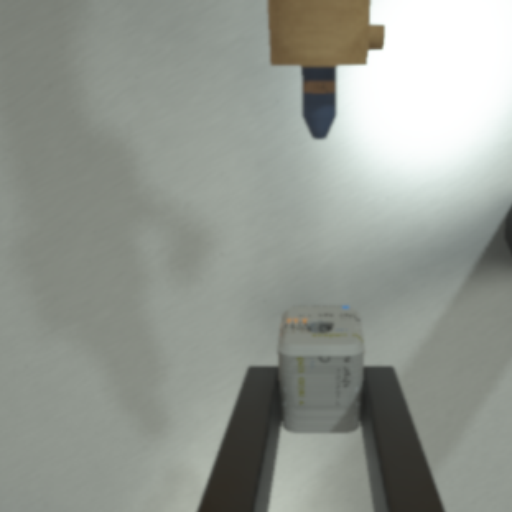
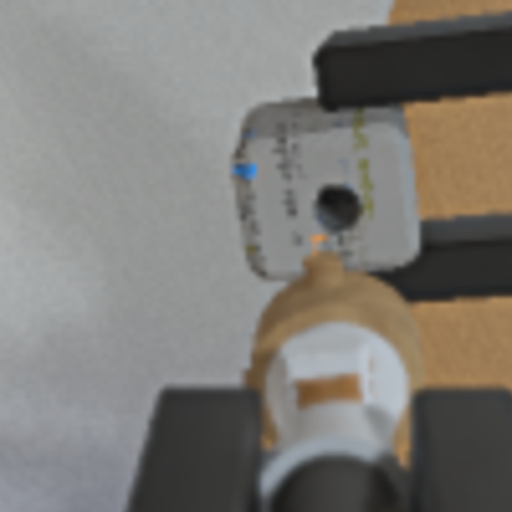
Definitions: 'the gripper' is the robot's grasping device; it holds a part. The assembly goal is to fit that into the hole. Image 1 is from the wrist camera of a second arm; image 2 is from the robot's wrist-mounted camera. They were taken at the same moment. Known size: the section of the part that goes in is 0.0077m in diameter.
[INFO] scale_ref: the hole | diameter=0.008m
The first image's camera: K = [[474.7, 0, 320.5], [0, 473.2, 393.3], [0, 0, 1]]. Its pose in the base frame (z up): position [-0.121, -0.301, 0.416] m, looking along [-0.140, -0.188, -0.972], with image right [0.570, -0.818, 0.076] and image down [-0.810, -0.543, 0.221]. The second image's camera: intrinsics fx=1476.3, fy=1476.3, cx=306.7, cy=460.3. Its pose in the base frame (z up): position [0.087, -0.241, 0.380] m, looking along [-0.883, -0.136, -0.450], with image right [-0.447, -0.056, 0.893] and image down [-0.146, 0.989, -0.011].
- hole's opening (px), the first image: (319, 326)
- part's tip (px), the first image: (319, 138)
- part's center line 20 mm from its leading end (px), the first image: (319, 31)
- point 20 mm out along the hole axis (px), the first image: (319, 260)
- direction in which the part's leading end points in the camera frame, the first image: [0.00, 0.81, 0.58]
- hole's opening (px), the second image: (337, 209)
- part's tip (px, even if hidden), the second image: (337, 311)
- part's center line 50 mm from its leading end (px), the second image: (336, 473)
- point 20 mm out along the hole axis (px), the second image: (337, 245)
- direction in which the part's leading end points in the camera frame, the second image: [0.02, -0.43, 0.90]
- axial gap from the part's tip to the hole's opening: 49.5 mm
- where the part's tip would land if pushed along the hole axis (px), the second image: (337, 209)
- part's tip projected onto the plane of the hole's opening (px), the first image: (319, 326)
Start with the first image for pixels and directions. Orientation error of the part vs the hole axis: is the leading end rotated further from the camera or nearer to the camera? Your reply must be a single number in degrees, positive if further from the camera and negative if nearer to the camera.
0
